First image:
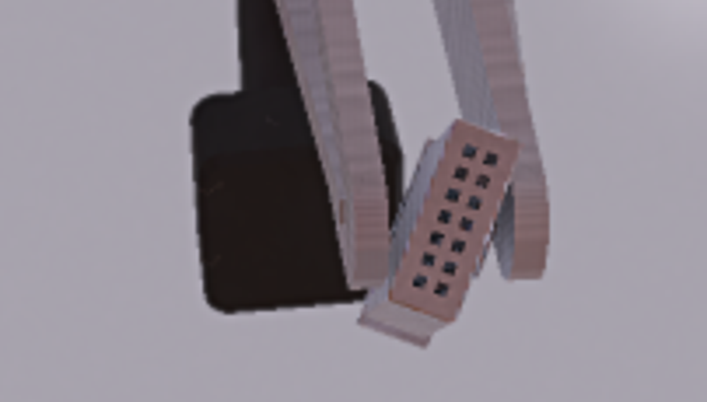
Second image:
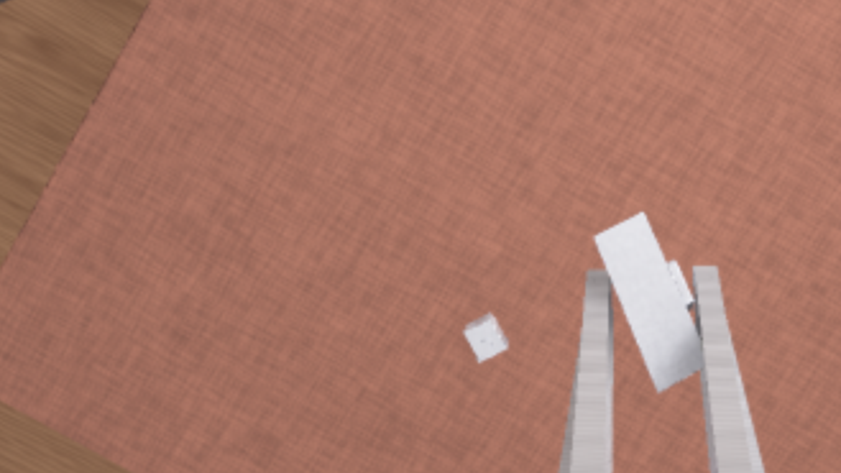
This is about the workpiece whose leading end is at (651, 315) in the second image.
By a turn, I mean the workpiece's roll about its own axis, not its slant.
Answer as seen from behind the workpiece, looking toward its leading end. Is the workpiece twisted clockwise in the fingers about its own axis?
No
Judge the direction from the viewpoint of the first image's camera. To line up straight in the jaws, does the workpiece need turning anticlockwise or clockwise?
Anticlockwise
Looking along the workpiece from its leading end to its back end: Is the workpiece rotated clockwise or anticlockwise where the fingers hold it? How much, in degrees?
Clockwise, 23.3 degrees
